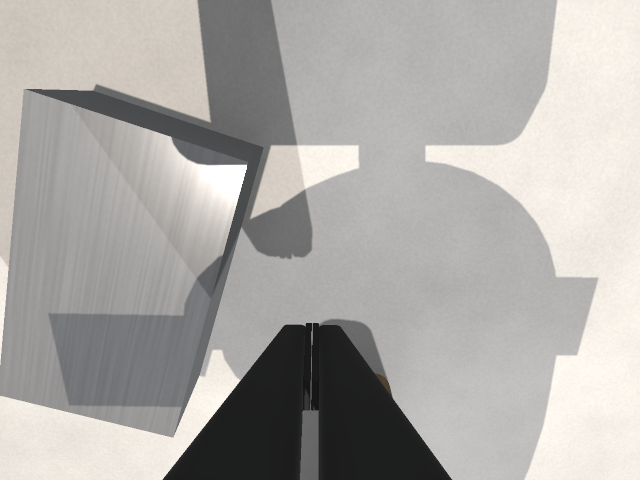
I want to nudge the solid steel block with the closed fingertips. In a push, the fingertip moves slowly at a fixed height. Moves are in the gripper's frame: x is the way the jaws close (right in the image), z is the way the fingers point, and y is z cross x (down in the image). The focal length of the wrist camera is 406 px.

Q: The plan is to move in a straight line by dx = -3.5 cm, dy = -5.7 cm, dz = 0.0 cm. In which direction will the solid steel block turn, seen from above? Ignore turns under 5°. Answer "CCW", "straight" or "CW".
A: CCW

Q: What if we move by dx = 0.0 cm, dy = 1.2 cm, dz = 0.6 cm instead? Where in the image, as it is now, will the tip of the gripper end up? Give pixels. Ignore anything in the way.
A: (311, 361)
